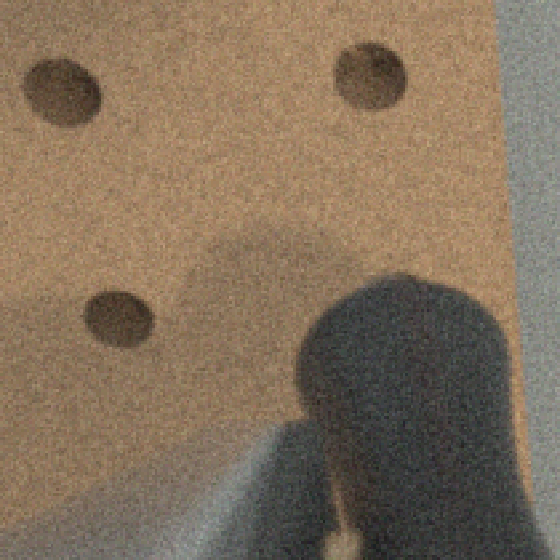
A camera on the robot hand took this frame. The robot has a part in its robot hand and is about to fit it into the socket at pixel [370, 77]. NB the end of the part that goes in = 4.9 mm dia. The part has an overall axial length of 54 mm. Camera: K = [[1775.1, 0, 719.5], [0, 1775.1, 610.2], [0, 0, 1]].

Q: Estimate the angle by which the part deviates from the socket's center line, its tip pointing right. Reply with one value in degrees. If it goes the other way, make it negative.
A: -7

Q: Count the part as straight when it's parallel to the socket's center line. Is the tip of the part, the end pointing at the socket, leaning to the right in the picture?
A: No

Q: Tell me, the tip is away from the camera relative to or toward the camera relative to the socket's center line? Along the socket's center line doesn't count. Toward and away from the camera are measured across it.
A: Away

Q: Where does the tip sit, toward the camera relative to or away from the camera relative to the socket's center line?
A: Away

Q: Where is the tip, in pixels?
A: (388, 303)

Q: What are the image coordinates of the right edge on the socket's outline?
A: (407, 79)

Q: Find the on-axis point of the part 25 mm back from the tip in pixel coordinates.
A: (438, 519)

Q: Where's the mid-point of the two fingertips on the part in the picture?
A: (478, 516)

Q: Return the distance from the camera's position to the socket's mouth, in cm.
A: 13.9 cm

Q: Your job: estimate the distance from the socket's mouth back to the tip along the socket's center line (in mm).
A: 18.6 mm

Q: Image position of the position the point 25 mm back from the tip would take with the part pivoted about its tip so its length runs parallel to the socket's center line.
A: (388, 527)

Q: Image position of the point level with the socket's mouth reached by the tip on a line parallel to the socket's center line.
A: (388, 177)

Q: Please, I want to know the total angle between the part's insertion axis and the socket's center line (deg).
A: 7°
